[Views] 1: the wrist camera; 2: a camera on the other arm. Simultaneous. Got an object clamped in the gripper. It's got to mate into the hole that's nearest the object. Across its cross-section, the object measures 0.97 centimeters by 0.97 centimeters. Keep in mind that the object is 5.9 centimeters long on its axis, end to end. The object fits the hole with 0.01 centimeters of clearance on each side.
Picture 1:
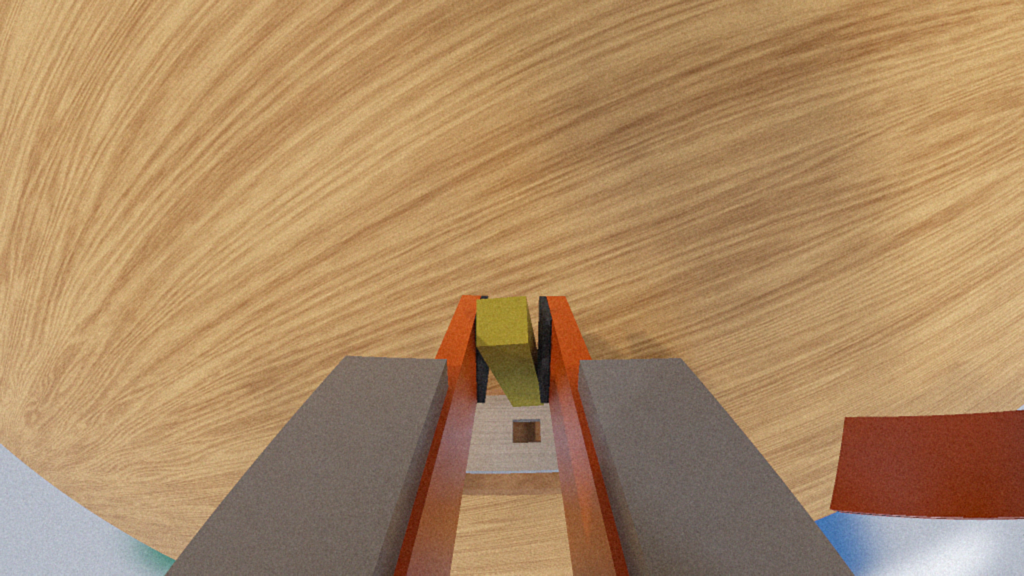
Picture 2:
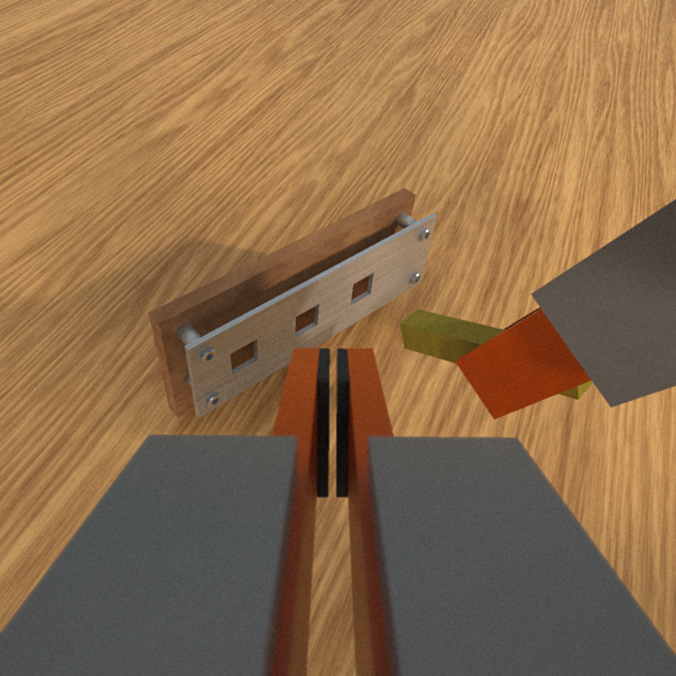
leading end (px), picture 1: (527, 391)
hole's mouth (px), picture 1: (526, 430)
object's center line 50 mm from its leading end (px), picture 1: (507, 336)
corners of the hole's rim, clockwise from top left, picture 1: (512, 419), (540, 418), (541, 442), (512, 443)
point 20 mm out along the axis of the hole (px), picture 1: (525, 398)
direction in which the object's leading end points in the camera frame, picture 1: [0.12, 0.44, 0.89]
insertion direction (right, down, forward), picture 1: [0.04, 0.76, 0.65]
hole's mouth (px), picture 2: (362, 289)
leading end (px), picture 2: (411, 328)
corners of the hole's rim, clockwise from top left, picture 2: (353, 284), (373, 272), (370, 293), (350, 305)
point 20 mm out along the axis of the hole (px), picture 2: (403, 321)
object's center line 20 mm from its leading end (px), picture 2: (462, 342)
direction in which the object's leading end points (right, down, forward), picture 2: [-0.70, -0.22, 0.68]
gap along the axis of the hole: 24.0 mm
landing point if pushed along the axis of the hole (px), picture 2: (360, 289)
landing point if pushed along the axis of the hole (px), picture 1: (528, 430)

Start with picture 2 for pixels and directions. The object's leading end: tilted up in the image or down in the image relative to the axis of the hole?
down

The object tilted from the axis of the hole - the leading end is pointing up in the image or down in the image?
down

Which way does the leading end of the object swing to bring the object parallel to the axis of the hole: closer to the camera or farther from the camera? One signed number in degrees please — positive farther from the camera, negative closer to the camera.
-15

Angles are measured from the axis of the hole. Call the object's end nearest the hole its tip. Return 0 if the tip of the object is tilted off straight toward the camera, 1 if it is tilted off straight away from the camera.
1

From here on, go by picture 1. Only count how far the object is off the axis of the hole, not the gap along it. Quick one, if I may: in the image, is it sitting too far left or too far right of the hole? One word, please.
right

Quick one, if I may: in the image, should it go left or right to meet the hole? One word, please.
left
